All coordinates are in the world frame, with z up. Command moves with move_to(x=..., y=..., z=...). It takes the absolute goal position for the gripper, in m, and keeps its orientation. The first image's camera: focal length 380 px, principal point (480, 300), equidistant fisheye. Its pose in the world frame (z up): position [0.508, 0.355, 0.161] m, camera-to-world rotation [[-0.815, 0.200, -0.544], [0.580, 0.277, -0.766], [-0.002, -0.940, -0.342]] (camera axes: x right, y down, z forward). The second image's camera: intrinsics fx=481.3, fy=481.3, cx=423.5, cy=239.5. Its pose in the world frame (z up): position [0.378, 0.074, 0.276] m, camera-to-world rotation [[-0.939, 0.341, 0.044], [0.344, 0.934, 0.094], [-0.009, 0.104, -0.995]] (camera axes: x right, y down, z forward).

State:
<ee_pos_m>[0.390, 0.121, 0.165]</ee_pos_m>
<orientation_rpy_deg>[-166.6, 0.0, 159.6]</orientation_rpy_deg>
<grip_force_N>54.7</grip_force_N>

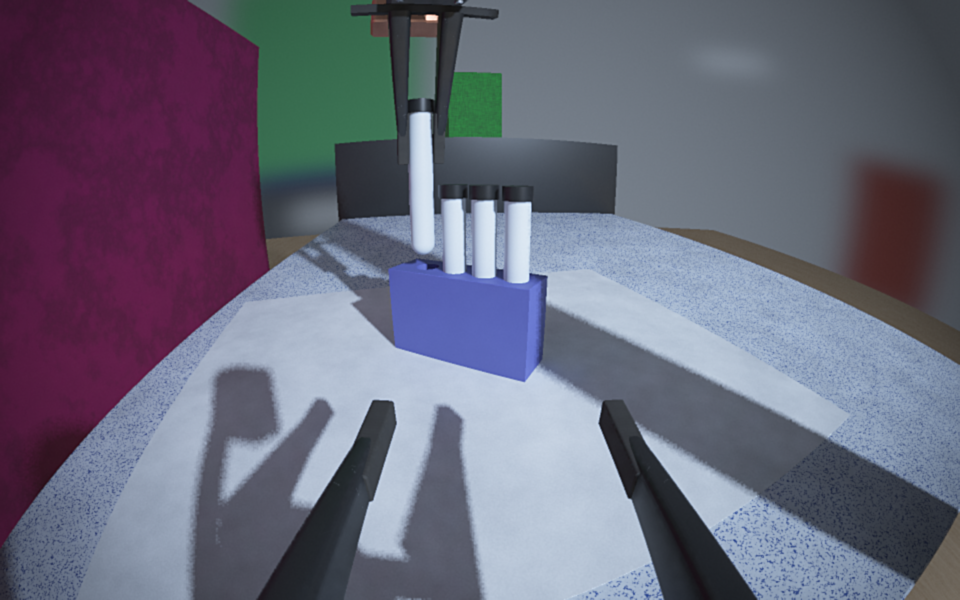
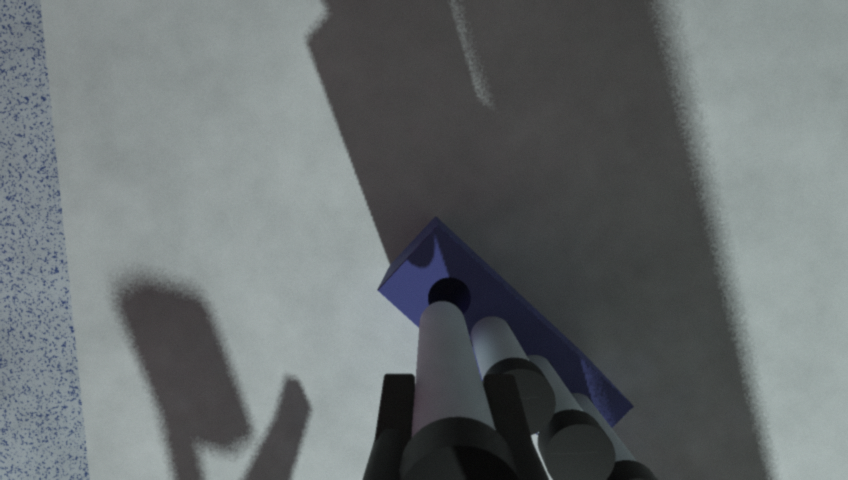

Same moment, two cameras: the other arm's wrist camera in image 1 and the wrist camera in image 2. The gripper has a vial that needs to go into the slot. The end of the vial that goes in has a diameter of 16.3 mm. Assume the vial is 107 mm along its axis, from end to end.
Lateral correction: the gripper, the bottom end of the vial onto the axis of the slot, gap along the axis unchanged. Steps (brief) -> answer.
Now at [0.390, 0.121, 0.165]
Move by [-0.005, -0.004, 0.000]
x: 0.390 - 0.005 = 0.385
y: 0.121 - 0.004 = 0.117
z: 0.165 + 0.000 = 0.165
Answer: move_to(x=0.385, y=0.117, z=0.165)
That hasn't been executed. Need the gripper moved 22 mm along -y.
move_to(x=0.390, y=0.099, z=0.165)
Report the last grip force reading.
54.7 N
